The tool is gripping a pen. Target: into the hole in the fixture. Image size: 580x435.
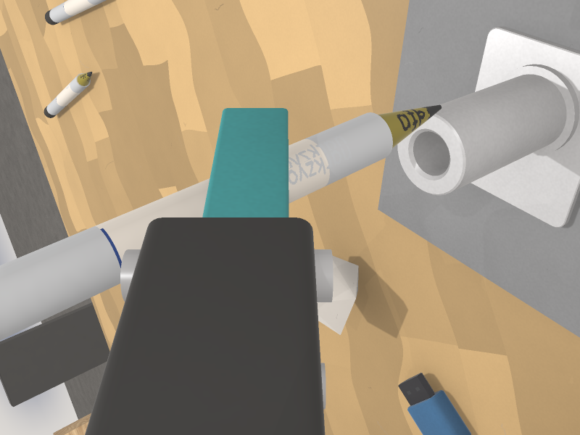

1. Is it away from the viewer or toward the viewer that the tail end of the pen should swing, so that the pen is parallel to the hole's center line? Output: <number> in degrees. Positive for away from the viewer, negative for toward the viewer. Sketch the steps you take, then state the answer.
If it were straight, the pen would be seen about 41° from end-on
It's seen about 44° from end-on
Its tail end leans 44 - 41 = 3° away from the viewer, so its leading end points toward the viewer
Final answer: -3
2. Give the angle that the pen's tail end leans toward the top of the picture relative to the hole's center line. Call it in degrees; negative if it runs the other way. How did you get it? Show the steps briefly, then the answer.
Leading end at [439, 107]
50 mm back along its center line: [241, 195]
If it were straight, that would be at [242, 179]
The difference has a component of 14.3 px toward the bottom of the picture
At about 6.05 px/mm, that's 14.3 / 6.05 = 2.4 mm
Its tail end leans asin(2.4 / 50) = 3° that way, so its leading end points toward the top of the picture
Final answer: -3
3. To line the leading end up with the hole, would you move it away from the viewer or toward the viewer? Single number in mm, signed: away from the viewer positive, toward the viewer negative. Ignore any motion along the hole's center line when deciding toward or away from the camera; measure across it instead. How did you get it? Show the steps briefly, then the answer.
Leading end at [439, 107], hole at [428, 154]
Gap along the axis ≈ 0.2 mm
Pushed straight in, it lands at [440, 106]
Its miss has a component of 28.1 px toward the viewer
Scale that way ≈ 3.6 px/mm
Offset = 28.1 / 3.6 = 7.8 mm
Final answer: 7.8
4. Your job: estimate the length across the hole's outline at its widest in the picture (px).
46 px
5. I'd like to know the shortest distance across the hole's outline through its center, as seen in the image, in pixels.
34 px
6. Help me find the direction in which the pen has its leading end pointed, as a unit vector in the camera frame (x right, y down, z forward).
[0.78, -0.38, 0.49]
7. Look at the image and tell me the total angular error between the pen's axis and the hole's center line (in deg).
4°
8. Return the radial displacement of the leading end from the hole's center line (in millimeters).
11.6 mm
